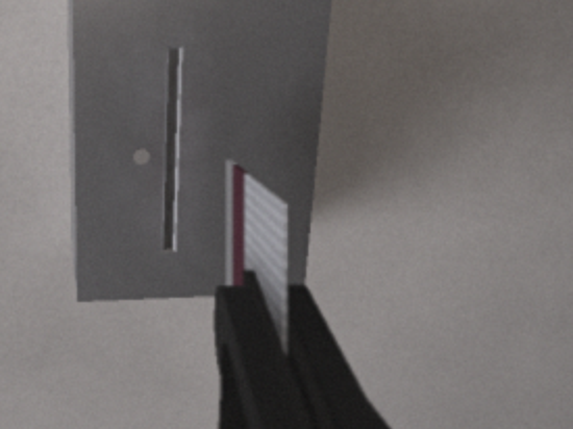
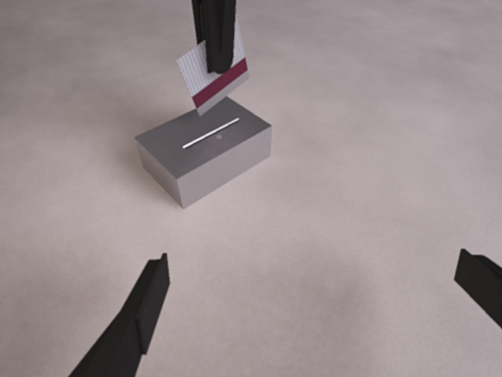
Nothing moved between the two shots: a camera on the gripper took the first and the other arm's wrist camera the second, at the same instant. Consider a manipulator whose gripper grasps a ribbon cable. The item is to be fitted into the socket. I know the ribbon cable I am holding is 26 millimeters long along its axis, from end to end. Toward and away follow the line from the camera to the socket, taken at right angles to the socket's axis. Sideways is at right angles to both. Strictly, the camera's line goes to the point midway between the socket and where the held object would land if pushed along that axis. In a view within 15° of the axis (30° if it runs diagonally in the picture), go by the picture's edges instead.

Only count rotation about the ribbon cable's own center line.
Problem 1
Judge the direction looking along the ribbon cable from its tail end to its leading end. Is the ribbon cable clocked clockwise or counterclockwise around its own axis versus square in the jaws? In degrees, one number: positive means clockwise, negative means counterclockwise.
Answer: 0
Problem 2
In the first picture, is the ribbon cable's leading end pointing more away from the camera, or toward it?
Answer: Away
